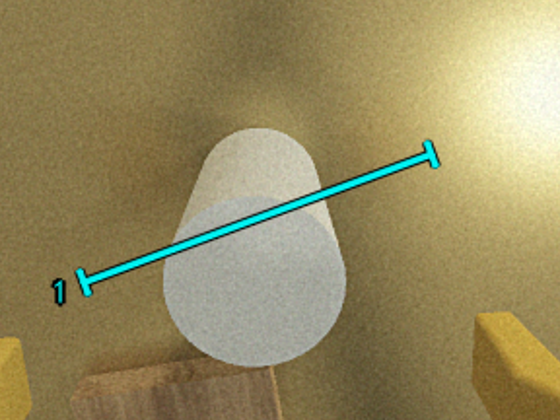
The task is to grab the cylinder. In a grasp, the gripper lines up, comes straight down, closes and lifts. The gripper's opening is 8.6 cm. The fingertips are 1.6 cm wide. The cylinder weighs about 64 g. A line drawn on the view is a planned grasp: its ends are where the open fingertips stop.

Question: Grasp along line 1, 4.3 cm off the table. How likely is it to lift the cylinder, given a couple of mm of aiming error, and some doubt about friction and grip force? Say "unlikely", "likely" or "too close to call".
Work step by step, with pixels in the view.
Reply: Open fingertips: (83, 282) and (431, 154)
Way in: clear.
The fingers overlap it by 3.3 cm from their tips.
Width at the pads: 3.4 cm
Once gripped, the pads press on it head-on.
Weight: about 64 g
Center of mass: (257, 226), 0.3 cm horizontally from the middle of where it's gripped
The pads can hold that.
Answer: likely
